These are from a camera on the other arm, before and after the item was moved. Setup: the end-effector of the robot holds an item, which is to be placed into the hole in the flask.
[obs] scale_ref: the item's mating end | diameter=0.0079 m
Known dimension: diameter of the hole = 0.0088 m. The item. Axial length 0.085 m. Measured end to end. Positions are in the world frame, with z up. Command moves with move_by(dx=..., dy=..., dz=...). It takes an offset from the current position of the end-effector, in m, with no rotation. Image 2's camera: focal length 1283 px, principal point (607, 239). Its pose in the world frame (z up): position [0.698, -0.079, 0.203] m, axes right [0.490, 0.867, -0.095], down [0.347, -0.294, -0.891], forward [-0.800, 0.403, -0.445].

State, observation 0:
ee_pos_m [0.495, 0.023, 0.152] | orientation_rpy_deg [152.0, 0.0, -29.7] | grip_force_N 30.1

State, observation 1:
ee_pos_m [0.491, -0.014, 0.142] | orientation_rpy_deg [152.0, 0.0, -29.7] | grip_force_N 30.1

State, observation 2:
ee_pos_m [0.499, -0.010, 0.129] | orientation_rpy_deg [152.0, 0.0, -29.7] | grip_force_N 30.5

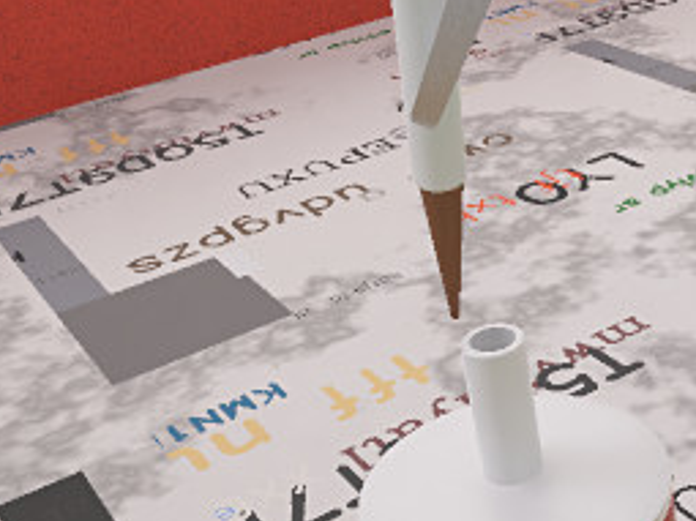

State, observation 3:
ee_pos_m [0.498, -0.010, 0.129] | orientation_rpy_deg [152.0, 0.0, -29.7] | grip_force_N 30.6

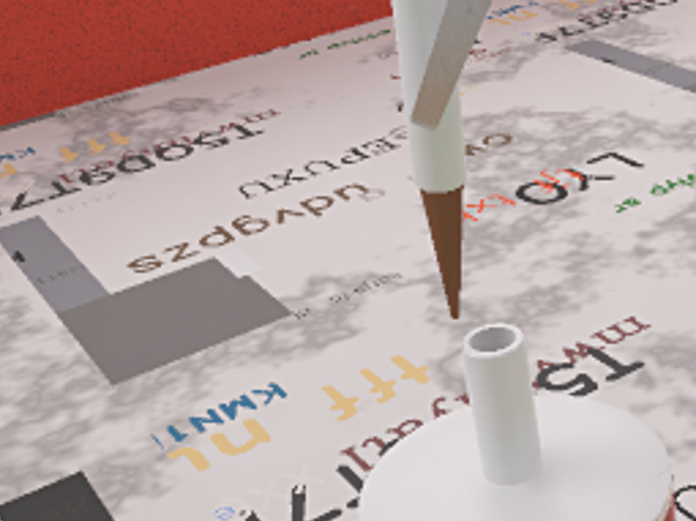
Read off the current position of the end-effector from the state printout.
[0.498, -0.010, 0.129]
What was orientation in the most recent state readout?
[152.0, 0.0, -29.7]
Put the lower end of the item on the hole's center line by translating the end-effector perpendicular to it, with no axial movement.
move_by(dx=0.011, dy=0.003, dz=0.000)
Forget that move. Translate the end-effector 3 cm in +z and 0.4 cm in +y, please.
move_by(dx=0.000, dy=0.004, dz=0.030)
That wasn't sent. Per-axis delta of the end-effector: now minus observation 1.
[0.007, 0.004, -0.013]
